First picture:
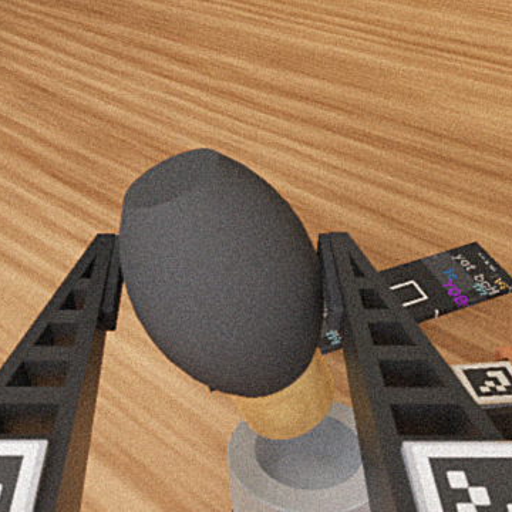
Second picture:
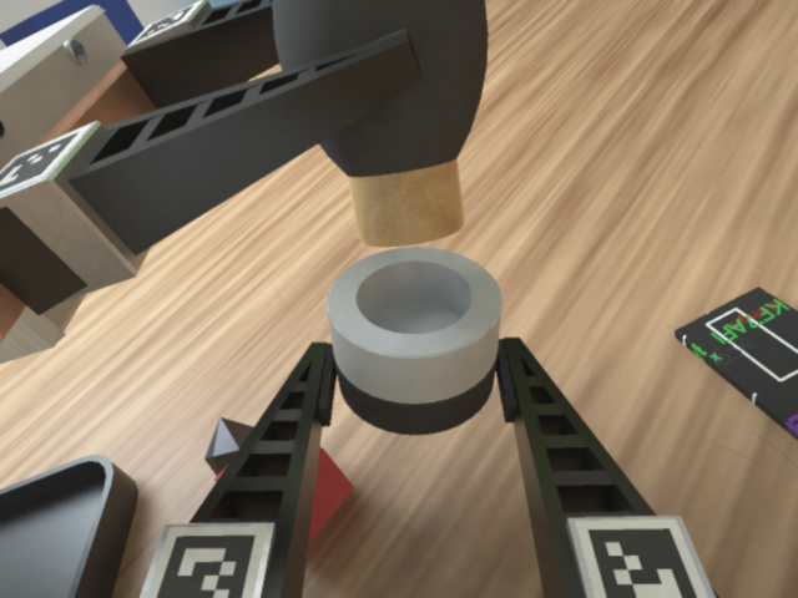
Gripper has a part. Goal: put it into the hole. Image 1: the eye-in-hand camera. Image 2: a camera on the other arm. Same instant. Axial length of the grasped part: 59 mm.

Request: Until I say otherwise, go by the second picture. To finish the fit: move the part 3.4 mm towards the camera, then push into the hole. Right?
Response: No. Tilt the part's rear end 7.2 deg right and 20.1 deg towards the camera, pivoting on its tip. Then make that move, and slide it straight in.
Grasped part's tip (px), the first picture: (289, 400)
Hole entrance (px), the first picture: (307, 448)
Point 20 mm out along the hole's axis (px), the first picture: (304, 370)
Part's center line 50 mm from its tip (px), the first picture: (191, 215)
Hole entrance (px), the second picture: (413, 294)
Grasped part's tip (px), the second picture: (412, 232)
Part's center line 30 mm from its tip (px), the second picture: (386, 69)
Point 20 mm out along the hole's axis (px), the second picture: (411, 209)
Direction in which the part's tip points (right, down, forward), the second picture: [0.16, 0.93, 0.32]
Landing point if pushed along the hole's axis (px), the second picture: (413, 284)
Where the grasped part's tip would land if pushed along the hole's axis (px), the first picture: (292, 448)

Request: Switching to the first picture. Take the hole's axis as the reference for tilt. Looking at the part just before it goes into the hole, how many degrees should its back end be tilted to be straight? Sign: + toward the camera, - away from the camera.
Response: -9.4°

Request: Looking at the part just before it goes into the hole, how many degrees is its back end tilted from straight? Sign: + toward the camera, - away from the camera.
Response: +9.4°
